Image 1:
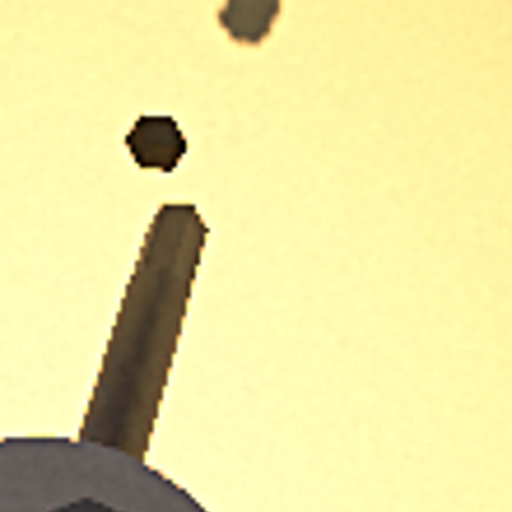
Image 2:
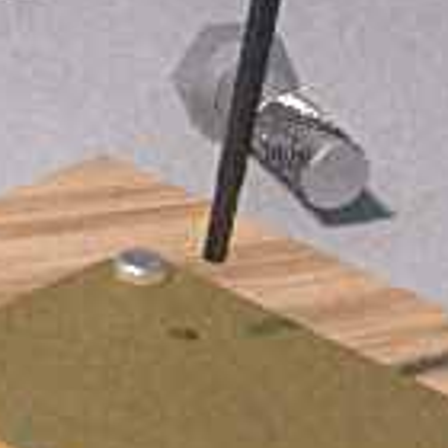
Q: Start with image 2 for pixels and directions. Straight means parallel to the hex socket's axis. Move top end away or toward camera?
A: toward
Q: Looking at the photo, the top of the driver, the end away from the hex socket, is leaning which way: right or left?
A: right
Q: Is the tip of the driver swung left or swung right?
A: It's swung left.
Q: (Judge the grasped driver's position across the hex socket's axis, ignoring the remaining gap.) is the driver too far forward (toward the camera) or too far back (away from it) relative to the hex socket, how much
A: too far forward, 1.5 mm
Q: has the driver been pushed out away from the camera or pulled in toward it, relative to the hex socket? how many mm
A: pulled in toward the camera, 1.5 mm
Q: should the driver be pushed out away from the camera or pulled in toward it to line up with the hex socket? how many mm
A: pushed out away from the camera, 1.5 mm
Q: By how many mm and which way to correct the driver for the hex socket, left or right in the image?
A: 2.3 mm left
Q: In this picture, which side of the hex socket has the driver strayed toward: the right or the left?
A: It has strayed toward the right.
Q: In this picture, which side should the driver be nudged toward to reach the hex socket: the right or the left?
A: It should be nudged toward the left.
